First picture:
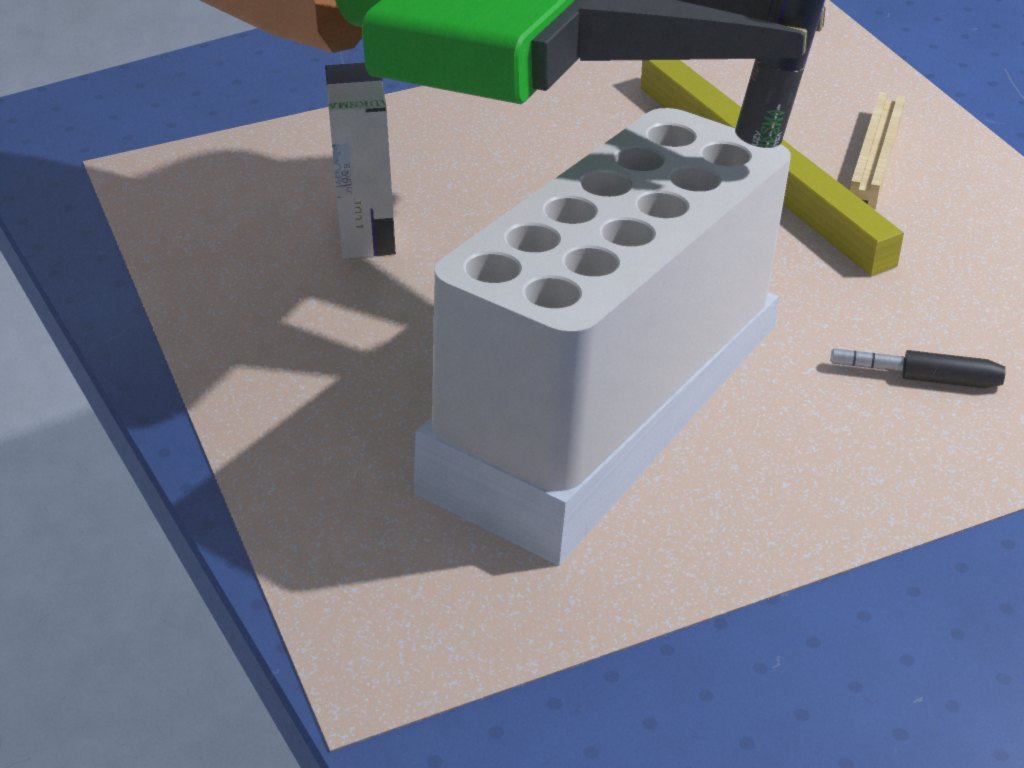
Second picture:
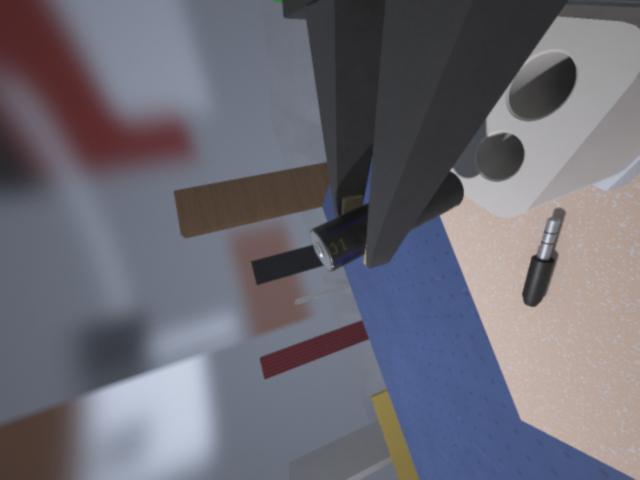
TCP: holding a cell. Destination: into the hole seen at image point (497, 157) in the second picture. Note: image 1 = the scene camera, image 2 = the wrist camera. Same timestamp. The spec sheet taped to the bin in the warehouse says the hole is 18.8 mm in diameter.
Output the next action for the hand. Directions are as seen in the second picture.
Swing the cell's tail end 7° toward the top of the picture, pivoting on its tip. Shift the cell 6.5 mm toward the top of the picture and 14.2 mm to the near side. Then slide it straight in.
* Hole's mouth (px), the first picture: x=726, y=153
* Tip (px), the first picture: x=758, y=136
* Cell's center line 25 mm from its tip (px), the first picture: x=775, y=77
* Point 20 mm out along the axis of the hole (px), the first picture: x=732, y=107
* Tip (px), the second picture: x=446, y=189
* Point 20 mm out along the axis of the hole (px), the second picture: x=461, y=167
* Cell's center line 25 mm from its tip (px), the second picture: x=402, y=210
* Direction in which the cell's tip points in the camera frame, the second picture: [0.87, -0.42, 0.24]
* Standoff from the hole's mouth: 14.7 mm
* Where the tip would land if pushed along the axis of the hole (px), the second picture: x=470, y=181
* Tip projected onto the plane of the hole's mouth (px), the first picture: x=752, y=170
